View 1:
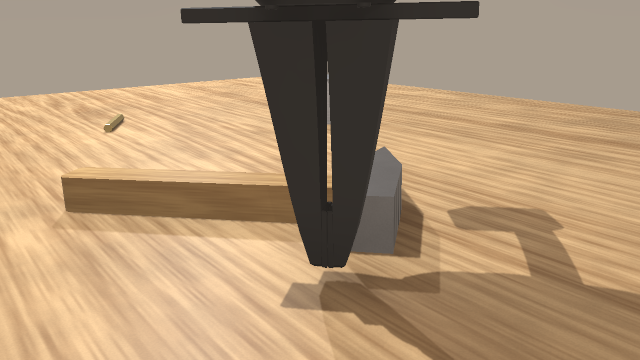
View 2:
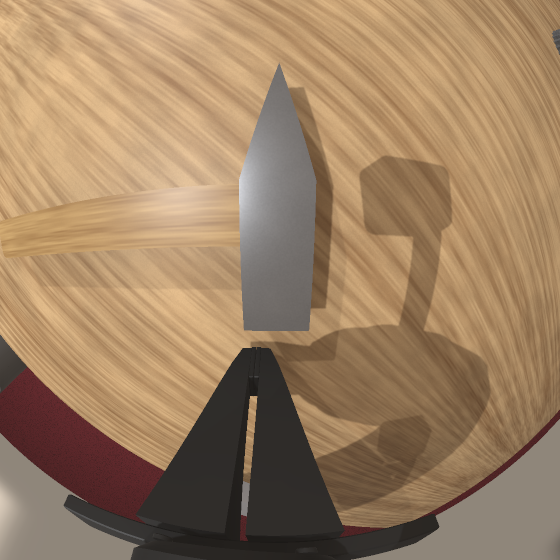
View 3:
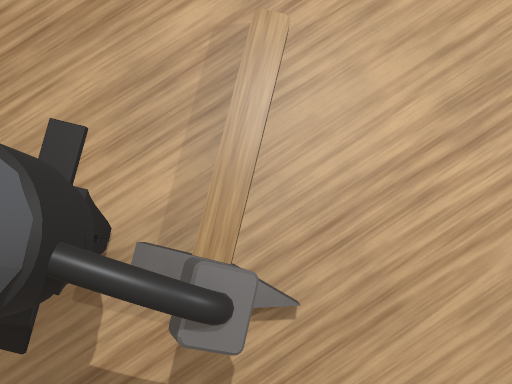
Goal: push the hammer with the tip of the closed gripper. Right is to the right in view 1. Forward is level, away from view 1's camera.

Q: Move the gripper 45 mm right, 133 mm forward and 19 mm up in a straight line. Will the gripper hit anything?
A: Yes
